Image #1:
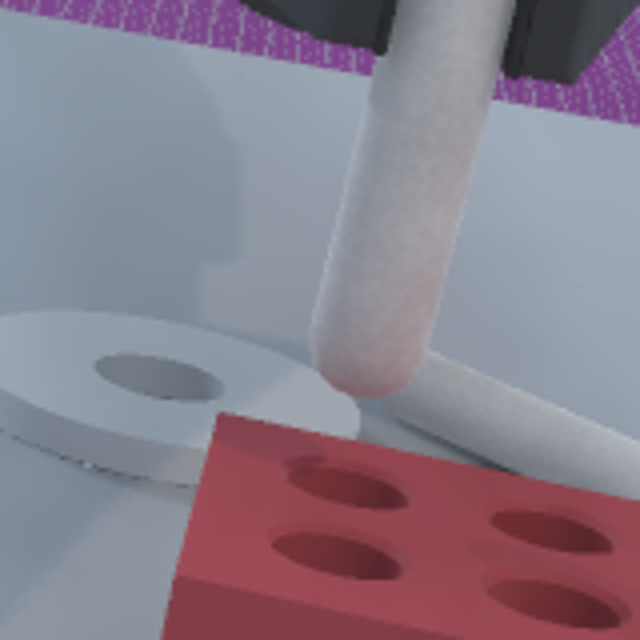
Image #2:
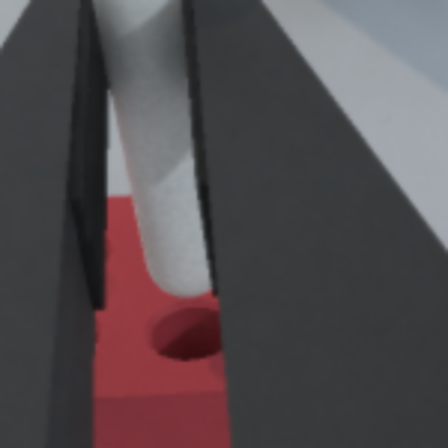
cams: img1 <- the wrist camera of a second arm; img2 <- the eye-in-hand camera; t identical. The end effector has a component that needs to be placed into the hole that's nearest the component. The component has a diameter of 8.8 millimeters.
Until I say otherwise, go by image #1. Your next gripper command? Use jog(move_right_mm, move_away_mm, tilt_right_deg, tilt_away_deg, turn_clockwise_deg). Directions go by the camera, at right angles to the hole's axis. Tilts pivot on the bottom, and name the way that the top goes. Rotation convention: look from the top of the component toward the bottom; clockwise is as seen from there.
jog(1.0, -0.8, -1, 0, 0)
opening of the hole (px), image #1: (348, 482)
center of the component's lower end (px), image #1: (355, 394)
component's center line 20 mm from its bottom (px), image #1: (418, 142)
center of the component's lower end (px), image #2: (192, 287)
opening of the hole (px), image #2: (191, 329)
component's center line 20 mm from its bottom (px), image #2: (163, 138)
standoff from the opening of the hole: 6.8 mm
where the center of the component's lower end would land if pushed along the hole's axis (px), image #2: (199, 333)
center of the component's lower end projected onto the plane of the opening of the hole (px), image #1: (336, 476)

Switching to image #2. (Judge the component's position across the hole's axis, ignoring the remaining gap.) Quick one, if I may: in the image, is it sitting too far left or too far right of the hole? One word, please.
right

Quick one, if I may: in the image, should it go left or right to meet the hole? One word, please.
left
